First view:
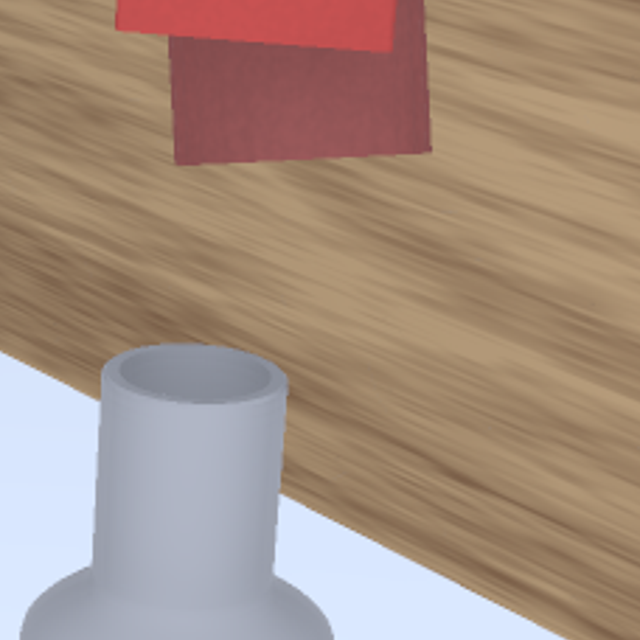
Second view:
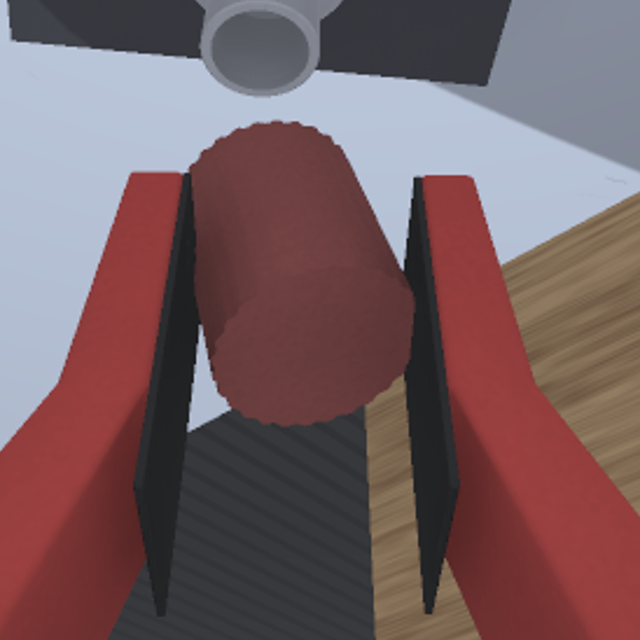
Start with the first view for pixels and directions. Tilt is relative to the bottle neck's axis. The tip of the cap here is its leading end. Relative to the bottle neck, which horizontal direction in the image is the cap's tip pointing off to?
Right
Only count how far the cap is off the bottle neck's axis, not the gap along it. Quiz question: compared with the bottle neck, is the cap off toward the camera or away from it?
Away from it
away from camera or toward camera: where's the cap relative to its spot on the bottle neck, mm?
away from camera, 1.5 mm
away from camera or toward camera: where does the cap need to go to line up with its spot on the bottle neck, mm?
toward camera, 1.5 mm
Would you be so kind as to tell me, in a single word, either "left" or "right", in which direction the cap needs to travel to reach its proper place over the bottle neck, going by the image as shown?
left
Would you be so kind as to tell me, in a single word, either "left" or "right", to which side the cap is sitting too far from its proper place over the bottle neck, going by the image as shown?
right
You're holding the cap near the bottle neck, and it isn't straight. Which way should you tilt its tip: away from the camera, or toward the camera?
away
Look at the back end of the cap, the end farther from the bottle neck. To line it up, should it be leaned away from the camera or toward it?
Toward it
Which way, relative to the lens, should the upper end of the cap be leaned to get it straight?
Toward the lens
